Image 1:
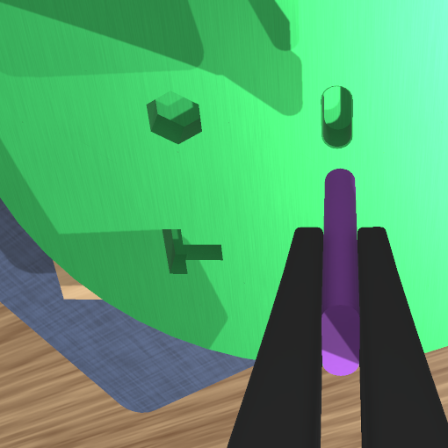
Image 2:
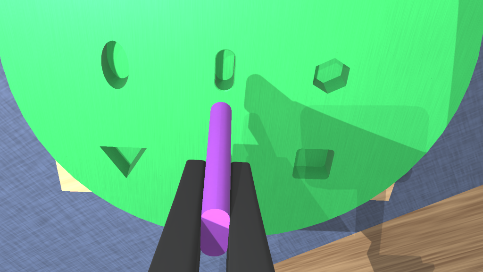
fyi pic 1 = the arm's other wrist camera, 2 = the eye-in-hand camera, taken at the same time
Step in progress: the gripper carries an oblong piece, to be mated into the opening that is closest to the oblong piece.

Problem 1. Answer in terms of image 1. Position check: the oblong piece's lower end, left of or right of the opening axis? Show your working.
Tip at (340, 201), opening at (336, 118)
Gap along the axis ≈ 39.5 mm
Pushed straight in, it lands at (343, 117)
Its miss has a component of 6.3 px right
Scale that way ≈ 3.74 px/mm
Offset = 6.3 / 3.74 = 1.7 mm
So: Right
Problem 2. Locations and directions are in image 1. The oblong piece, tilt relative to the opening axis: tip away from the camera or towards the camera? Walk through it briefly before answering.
If it were straight, the oblong piece would be seen about 35° from end-on
It's seen about 33° from end-on
Its back end leans 35 - 33 = 2° towards the camera, so its tip points away from the camera
So: Away
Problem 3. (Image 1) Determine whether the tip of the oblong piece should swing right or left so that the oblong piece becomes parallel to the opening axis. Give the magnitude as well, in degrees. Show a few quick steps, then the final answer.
Tip at (340, 201)
30 mm back along its center line: (340, 282)
If it were straight, that would be at (336, 286)
The difference has a component of 3.3 px right
At about 5.0 px/mm, that's 3.3 / 5.0 = 0.7 mm
Its back end leans asin(0.7 / 30) = 1° that way, so its tip points left
So: Right, 1°
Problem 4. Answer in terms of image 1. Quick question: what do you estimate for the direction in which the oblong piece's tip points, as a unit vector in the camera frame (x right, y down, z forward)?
[0.04, -0.59, 0.81]
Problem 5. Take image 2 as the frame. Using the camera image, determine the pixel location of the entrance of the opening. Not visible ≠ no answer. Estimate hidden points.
(225, 71)
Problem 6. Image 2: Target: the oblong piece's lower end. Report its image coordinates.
(220, 124)
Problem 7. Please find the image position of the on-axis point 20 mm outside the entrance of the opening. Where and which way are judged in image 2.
(225, 95)
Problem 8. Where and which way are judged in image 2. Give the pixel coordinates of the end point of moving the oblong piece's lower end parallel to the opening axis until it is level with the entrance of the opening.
(220, 71)
